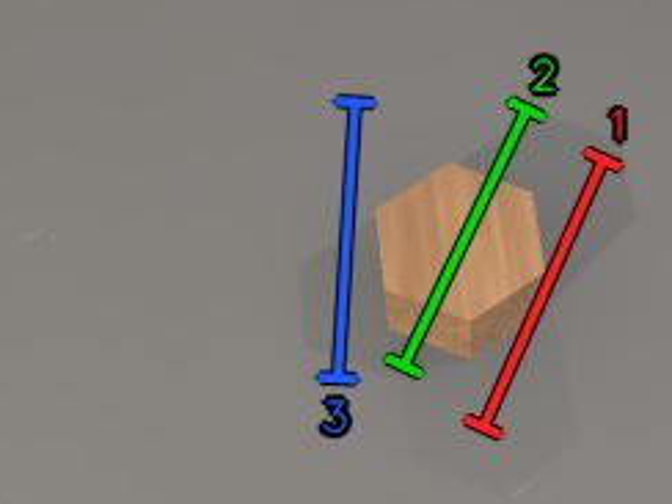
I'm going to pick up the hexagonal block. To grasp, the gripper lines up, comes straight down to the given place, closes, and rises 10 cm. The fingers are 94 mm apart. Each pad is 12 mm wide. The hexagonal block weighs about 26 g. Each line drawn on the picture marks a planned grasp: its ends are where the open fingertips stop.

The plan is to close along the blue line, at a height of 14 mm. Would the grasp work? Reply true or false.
false
